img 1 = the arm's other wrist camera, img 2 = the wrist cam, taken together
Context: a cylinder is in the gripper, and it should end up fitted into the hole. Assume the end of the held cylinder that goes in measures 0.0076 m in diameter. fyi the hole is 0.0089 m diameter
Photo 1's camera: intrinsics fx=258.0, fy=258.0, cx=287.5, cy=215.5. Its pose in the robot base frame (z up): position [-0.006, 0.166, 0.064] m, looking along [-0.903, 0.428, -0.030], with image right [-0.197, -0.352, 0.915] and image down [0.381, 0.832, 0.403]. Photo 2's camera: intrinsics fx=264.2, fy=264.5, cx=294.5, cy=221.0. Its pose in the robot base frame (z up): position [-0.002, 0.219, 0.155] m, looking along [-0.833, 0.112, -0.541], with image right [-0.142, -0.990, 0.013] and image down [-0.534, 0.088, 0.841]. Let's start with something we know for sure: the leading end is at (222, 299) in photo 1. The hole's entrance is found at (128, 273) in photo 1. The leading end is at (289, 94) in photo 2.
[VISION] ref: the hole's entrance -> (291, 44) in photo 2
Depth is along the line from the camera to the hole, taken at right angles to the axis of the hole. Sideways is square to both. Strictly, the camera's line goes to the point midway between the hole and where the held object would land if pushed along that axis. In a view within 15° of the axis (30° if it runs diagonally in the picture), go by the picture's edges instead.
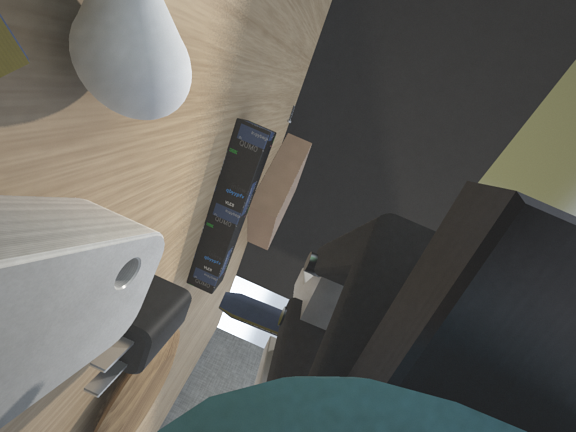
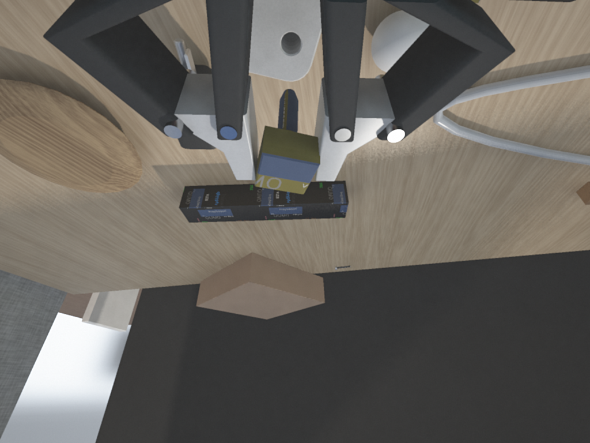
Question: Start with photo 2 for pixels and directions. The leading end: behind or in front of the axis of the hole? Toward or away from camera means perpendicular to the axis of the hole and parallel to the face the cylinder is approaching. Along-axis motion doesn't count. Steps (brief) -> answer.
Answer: Photo 2: leading end at (289, 94), hole at (291, 44)
Photo 1: leading end at (222, 299), hole at (128, 273)
Let g be the gap along the axis, d the offset away from photo 2's camera, and s the offset to the right in photo 2
s ≈ -0.8 mm
In photo 2 it looks 17.0 mm out along the axis: 0.4 g + 0.92 d + 0.01 s = 17.0
In photo 1 it looks 26.3 mm out along the axis: 0.91 g + 0.32 d - 0.28 s = 26.3
Solving: g = 26.2 mm, d = 7.1 mm
Answer: behind

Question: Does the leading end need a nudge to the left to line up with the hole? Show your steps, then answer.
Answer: Leading end at (289, 94), hole at (291, 44)
Gap along the axis ≈ 26.2 mm
Pushed straight in, it lands at (289, 61)
Its miss has a component of 1.8 px to the left
Scale that way ≈ 2.22 px/mm
Offset = 1.8 / 2.22 = 0.8 mm
Answer: no

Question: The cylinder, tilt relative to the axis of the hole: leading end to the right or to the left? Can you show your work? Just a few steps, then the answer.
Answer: Leading end at (289, 94)
30 mm back along its center line: (286, 151)
If it were straight, that would be at (289, 144)
The difference has a component of 3.3 px to the left
At about 2.84 px/mm, that's 3.3 / 2.84 = 1.2 mm
Its rear end leans asin(1.2 / 30) = 2° that way, so its leading end points to the right
Answer: right

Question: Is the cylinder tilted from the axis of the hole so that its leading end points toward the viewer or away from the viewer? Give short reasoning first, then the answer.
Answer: If it were straight, the cylinder would be seen about 32° from end-on
It's seen about 38° from end-on
Its rear end leans 38 - 32 = 6° away from the viewer, so its leading end points toward the viewer
Answer: toward
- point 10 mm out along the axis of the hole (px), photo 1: (160, 288)
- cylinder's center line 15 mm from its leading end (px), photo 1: (267, 317)
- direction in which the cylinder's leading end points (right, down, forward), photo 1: [-0.91, -0.40, -0.09]
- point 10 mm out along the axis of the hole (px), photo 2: (291, 55)
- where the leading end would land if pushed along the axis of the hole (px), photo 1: (145, 264)
